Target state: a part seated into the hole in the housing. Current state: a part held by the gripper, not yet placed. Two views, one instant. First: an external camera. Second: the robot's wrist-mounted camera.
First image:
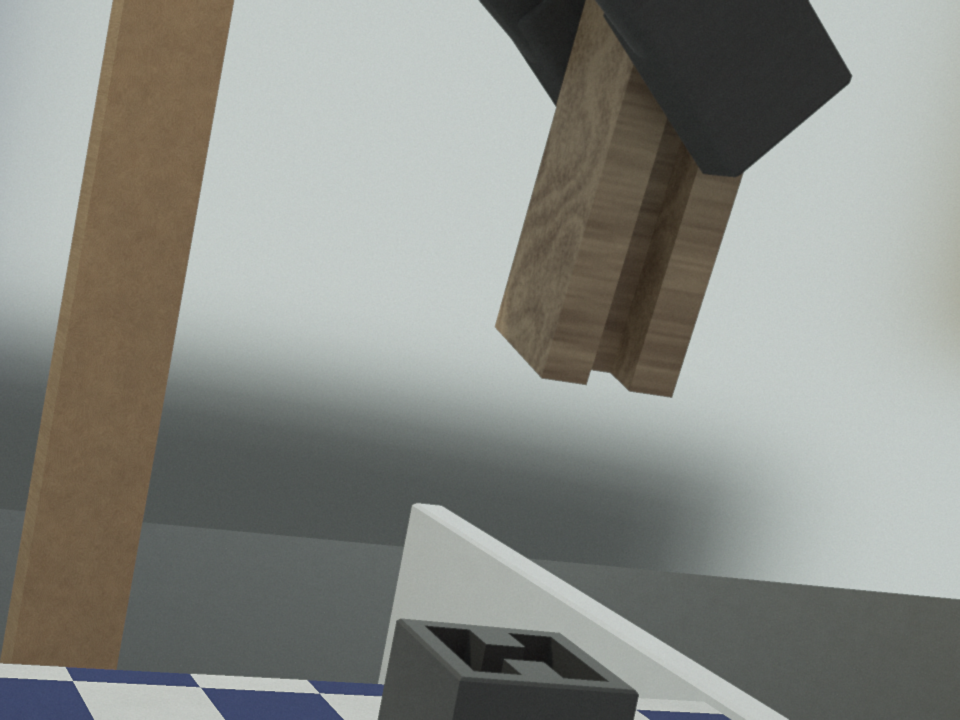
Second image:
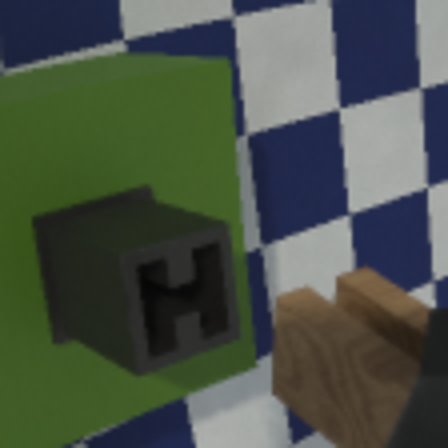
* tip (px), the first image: (581,361)
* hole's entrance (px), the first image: (514,653)
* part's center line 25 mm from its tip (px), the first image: (640,163)
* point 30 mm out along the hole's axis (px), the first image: (562,409)
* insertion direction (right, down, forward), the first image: [-0.19, 0.98, 0.09]
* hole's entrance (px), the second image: (184,299)
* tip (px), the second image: (318,329)
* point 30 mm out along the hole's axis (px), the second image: (284,342)
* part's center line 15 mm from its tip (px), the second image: (383,376)
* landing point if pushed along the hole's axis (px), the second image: (194,280)
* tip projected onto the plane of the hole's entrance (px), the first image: (524,647)
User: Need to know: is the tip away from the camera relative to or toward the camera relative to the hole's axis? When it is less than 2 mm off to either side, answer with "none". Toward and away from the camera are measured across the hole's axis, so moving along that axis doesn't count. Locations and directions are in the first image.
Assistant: away
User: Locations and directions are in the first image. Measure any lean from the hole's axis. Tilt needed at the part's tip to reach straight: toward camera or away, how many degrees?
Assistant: Toward, 12°
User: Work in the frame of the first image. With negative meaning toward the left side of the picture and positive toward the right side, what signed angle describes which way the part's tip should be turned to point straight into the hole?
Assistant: +5°
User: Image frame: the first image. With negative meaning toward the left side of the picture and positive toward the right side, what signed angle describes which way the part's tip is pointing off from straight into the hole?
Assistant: -5°
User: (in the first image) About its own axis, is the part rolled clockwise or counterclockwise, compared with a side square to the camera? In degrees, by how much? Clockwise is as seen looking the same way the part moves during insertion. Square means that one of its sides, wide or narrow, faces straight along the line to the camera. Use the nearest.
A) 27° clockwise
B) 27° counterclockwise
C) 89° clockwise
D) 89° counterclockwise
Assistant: B
